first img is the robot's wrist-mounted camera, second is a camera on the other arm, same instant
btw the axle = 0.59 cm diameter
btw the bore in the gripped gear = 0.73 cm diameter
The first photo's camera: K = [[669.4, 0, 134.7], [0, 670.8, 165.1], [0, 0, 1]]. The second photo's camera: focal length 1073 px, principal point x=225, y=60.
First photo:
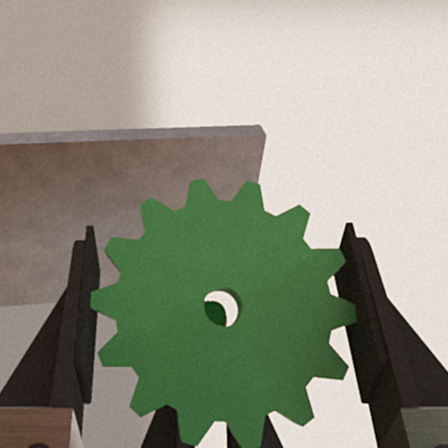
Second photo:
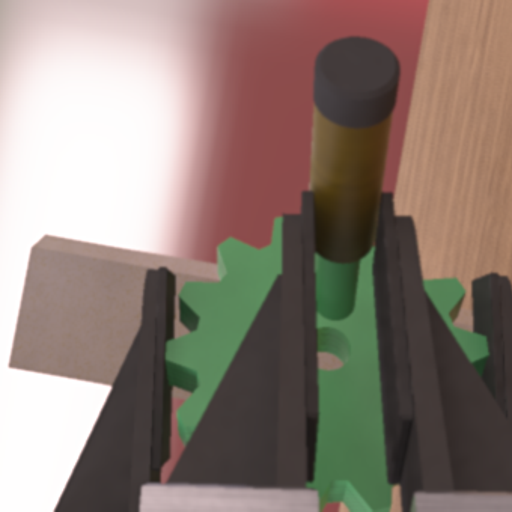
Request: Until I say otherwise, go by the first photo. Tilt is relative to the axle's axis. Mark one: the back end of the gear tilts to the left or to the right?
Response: right
